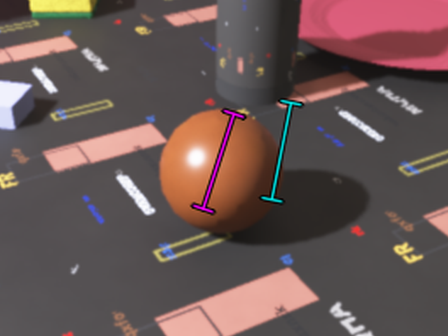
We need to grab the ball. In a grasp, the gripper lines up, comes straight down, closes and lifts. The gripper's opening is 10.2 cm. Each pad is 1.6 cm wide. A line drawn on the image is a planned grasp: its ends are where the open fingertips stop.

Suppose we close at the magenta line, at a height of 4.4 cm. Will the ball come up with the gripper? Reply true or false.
true
